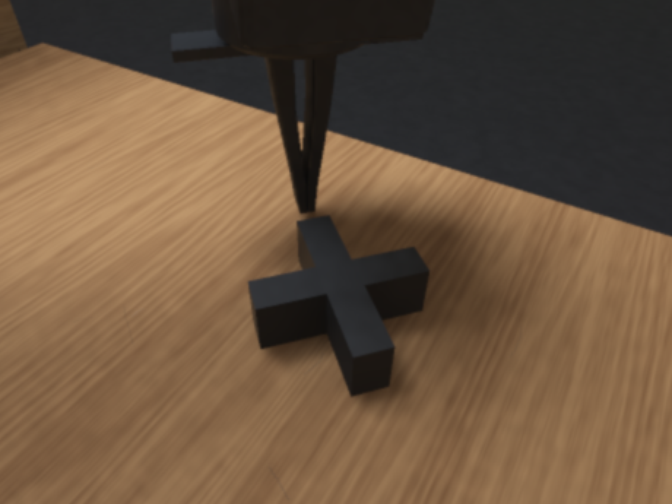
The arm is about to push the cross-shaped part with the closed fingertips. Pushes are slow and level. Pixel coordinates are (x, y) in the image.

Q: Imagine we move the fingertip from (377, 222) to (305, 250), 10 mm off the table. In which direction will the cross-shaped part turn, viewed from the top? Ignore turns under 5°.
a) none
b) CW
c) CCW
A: c

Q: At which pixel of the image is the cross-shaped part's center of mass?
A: (339, 296)
